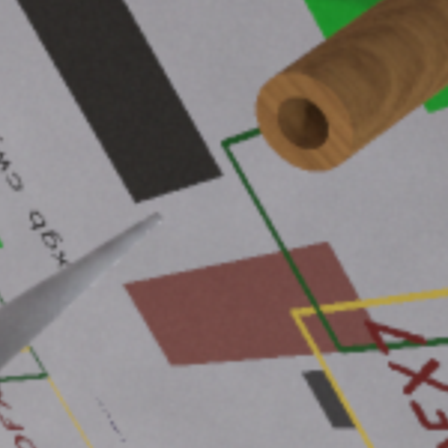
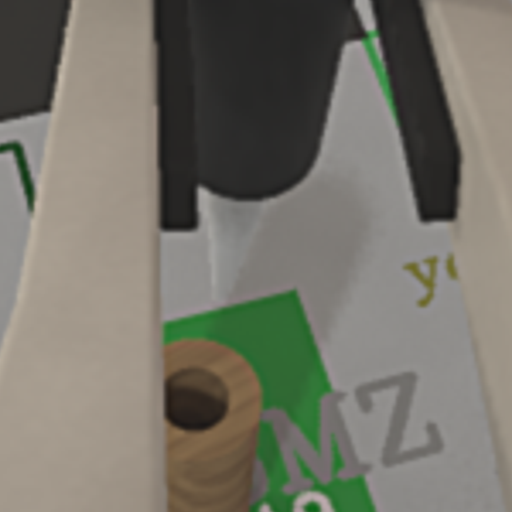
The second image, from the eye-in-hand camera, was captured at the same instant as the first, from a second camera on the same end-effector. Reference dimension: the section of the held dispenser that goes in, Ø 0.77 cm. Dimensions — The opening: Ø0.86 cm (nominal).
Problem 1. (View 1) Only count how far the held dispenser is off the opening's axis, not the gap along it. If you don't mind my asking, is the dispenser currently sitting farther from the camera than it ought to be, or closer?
closer
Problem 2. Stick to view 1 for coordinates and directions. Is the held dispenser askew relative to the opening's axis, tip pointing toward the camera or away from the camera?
away
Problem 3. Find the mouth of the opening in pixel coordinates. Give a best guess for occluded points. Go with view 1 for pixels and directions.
x=302, y=123
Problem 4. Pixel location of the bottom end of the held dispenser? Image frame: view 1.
x=157, y=216
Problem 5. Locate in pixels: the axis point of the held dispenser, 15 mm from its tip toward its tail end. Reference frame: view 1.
x=83, y=272
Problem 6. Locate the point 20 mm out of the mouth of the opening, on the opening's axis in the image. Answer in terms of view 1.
x=203, y=194
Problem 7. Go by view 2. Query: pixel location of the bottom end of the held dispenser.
x=220, y=297
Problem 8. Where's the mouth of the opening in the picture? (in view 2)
x=194, y=399
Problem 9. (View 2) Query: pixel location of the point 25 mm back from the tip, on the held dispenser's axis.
x=236, y=197
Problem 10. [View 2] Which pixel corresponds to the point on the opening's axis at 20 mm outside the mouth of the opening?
x=197, y=325
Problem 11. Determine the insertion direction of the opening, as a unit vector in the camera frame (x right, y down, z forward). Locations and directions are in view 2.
[0.00, 0.67, 0.74]
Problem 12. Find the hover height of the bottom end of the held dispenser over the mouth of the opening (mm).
29.6 mm
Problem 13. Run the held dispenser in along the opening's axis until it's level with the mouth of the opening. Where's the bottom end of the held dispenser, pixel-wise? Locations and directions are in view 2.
x=213, y=410
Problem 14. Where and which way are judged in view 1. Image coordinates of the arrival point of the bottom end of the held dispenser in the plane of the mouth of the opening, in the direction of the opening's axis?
x=307, y=109
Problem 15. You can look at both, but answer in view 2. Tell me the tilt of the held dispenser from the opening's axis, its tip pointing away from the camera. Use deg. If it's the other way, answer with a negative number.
5
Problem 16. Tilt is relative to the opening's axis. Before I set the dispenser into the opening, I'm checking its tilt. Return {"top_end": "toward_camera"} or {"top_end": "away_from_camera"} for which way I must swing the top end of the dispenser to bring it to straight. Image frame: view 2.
{"top_end": "away_from_camera"}
